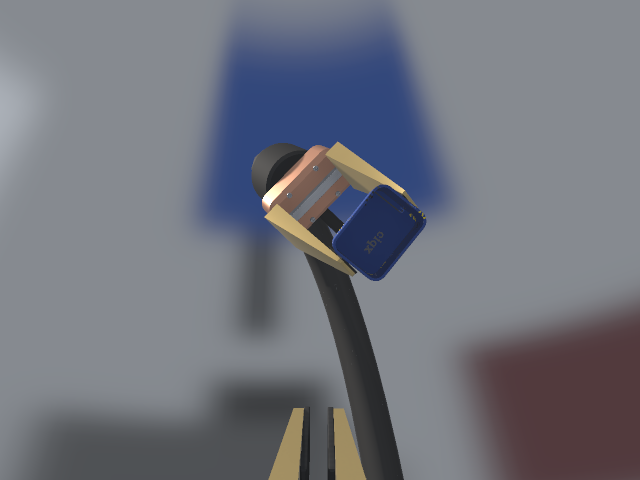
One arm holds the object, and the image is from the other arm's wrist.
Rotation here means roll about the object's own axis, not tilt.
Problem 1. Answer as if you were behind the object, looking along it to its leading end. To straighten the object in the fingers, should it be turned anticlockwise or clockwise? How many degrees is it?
anticlockwise, 6°
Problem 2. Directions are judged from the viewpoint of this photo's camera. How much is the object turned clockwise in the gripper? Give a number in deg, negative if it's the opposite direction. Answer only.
-6
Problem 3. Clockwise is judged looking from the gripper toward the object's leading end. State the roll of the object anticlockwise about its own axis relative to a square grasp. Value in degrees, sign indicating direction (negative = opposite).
-6
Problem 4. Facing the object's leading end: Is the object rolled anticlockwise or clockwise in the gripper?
anticlockwise
